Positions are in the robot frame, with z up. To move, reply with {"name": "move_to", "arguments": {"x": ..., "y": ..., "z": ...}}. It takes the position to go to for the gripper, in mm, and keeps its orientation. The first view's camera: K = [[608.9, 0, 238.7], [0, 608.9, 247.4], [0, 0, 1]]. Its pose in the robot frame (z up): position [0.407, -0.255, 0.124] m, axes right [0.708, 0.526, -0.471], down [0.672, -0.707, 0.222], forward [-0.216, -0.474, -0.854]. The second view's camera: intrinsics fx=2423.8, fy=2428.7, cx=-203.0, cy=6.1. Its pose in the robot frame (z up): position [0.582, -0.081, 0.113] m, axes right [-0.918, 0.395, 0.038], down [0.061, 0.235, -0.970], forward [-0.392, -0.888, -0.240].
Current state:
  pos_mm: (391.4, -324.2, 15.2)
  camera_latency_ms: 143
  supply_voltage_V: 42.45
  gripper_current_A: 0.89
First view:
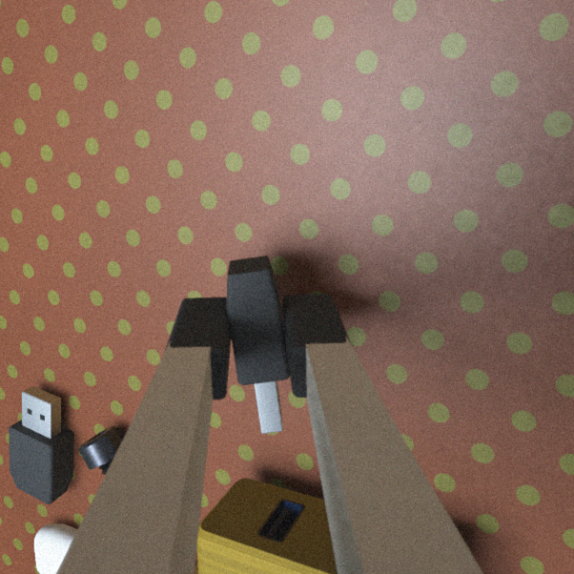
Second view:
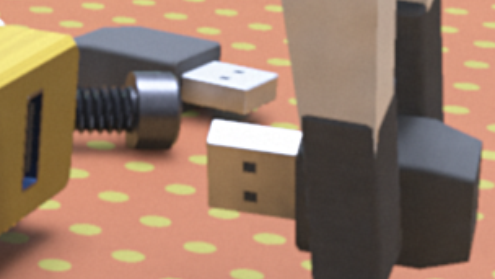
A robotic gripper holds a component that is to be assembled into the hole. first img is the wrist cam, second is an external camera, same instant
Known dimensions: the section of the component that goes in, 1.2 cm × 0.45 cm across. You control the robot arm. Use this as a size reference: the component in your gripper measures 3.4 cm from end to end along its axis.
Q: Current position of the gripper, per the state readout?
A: (391.4, -324.2, 15.2)
